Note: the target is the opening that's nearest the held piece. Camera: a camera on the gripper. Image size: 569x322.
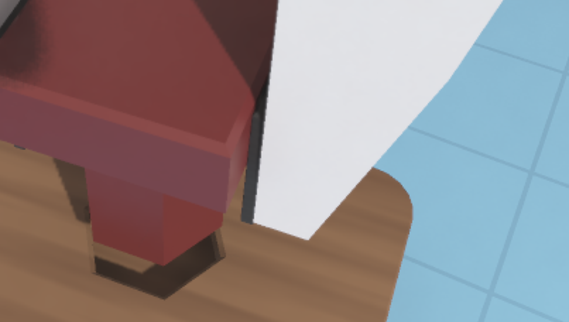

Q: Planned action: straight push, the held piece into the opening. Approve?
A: Yes. It's lined up and straight, so slide it straight in.
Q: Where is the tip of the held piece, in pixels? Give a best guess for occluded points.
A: [152, 202]
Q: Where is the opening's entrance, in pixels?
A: [153, 231]
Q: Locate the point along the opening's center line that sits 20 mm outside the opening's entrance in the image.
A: [151, 159]
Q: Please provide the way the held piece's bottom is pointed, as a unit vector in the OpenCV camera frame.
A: [0.04, 0.65, 0.76]
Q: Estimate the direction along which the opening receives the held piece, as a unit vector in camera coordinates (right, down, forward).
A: [0.04, 0.65, 0.76]
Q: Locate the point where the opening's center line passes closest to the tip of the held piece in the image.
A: [152, 202]
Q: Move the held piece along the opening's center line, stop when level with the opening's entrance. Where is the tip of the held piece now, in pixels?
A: [153, 232]
